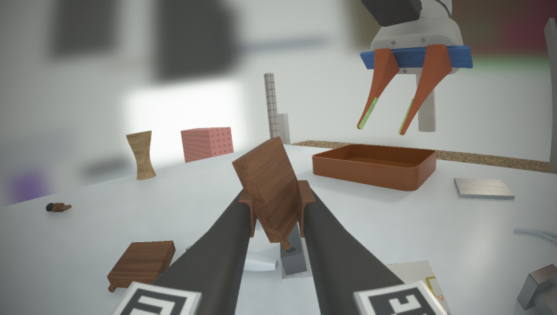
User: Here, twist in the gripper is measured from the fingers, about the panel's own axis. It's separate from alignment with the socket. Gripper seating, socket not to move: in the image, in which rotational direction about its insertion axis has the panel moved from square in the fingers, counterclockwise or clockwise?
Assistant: Clockwise

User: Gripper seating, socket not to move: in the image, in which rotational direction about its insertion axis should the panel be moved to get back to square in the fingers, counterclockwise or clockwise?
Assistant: Counterclockwise

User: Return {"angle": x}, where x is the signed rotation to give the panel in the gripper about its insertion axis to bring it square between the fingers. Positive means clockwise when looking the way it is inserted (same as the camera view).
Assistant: {"angle": -27.6}

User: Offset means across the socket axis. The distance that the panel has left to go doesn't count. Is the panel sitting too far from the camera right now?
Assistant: No

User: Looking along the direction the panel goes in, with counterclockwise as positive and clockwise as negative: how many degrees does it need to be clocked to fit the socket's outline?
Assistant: 27.5°

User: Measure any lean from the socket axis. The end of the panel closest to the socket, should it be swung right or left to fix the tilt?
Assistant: It should be swung left.

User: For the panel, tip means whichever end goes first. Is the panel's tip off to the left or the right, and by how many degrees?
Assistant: The right, 8.1°

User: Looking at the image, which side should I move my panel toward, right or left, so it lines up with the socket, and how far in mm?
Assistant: Left, 3.9 mm
